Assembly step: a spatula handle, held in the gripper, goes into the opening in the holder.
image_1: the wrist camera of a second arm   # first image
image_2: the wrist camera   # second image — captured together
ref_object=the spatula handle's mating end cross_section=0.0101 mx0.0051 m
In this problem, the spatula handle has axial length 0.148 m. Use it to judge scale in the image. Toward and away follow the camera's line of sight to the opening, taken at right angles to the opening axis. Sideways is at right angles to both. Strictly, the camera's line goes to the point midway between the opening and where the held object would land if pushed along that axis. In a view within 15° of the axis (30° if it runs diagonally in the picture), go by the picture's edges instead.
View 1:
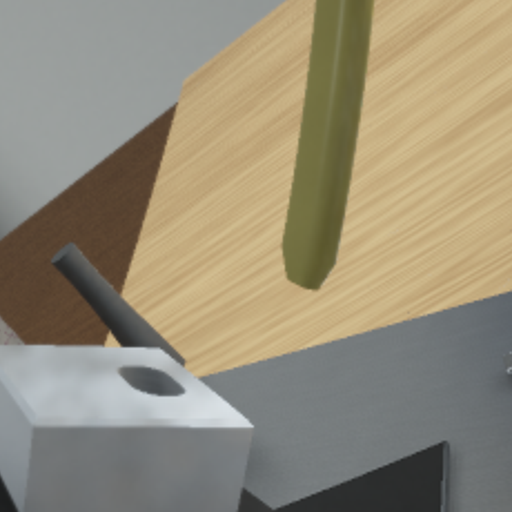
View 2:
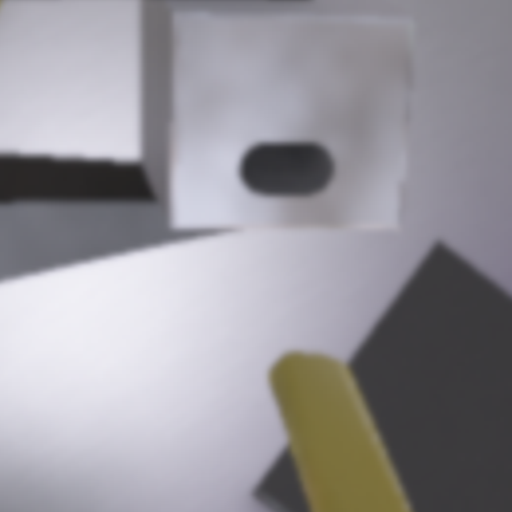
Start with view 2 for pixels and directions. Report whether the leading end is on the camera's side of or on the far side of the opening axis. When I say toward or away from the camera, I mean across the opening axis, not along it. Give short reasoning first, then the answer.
View 2: leading end at (303, 362), opening at (286, 168)
View 1: leading end at (302, 284), opening at (150, 380)
Let g be the gap along the axis, d the offset away from view 2's camera, and s the offset to the right in view 2
s ≈ -10.8 mm
In view 2 it looks 20.6 mm out along the axis: 0.32 g + 0.94 d + 0.07 s = 20.6
In view 1 it looks 15.6 mm out along the axis: 0.96 g + 0.24 d + 0.16 s = 15.6
Solving: g = 13.5 mm, d = 18.1 mm
So: far side

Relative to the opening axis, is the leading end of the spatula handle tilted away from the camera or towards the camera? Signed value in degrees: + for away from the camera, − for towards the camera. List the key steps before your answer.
If it were straight, the spatula handle would be seen about 24° from end-on
It's seen about 27° from end-on
Its tail end leans 27 - 24 = 3° away from the camera, so its leading end points towards the camera
So: -3

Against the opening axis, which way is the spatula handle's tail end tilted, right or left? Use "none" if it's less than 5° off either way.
none

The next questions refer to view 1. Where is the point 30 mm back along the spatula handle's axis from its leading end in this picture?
(338, 57)

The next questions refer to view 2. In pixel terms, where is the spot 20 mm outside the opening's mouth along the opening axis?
(319, 214)

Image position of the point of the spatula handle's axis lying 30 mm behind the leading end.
(348, 478)

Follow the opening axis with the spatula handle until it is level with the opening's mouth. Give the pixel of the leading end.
(283, 324)

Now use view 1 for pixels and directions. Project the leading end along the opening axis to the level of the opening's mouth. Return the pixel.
(287, 382)
